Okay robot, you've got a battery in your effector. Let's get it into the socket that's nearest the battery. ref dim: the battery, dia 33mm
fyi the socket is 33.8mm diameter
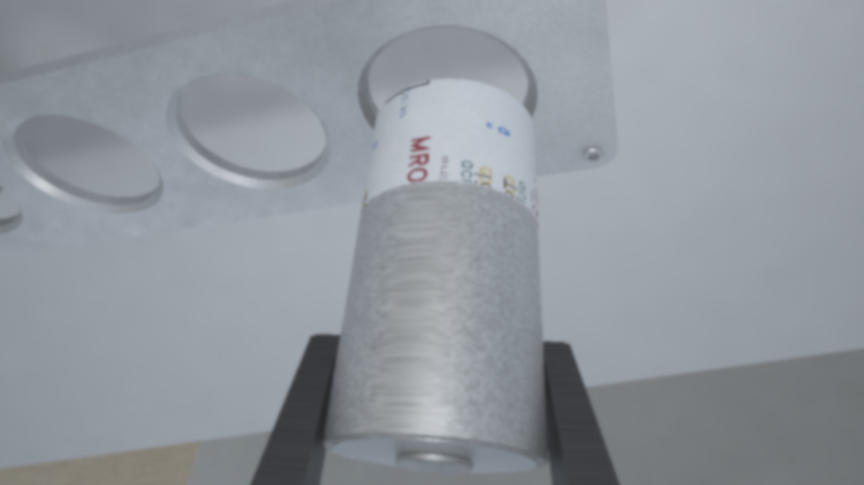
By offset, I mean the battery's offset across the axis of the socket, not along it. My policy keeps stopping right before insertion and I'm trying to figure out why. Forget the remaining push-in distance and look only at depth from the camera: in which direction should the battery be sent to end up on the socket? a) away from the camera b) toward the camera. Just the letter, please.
b
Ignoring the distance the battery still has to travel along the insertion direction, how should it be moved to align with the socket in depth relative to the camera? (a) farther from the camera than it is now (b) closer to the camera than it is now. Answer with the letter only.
b
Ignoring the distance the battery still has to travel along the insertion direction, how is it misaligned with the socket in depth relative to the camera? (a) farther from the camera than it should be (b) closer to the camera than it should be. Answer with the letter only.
a
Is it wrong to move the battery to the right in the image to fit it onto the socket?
Yes
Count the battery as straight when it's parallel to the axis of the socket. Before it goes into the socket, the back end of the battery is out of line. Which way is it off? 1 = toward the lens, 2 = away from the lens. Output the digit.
2
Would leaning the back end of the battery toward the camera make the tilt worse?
No
